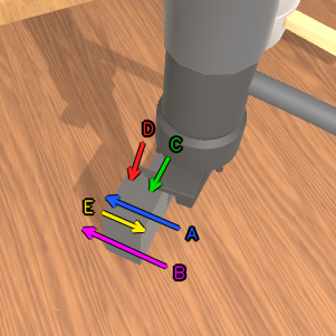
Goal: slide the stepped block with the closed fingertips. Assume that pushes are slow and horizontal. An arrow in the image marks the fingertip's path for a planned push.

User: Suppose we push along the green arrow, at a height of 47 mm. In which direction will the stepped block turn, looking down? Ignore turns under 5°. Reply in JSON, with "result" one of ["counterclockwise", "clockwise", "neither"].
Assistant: {"result": "neither"}
